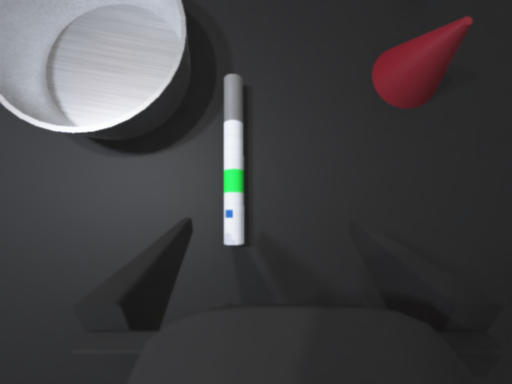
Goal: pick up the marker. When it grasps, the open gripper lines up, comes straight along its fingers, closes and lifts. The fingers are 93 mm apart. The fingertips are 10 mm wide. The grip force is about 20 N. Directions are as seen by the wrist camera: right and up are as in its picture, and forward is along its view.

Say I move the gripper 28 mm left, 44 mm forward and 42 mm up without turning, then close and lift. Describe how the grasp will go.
It slips out of the fingers as they lift.

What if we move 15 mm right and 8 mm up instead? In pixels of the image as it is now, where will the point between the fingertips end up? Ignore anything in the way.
[297, 211]

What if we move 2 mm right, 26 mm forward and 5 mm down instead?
[270, 226]

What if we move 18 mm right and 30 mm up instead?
[301, 174]

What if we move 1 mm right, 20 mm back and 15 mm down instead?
[276, 260]

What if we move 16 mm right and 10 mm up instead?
[298, 208]

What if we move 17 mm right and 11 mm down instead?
[299, 243]
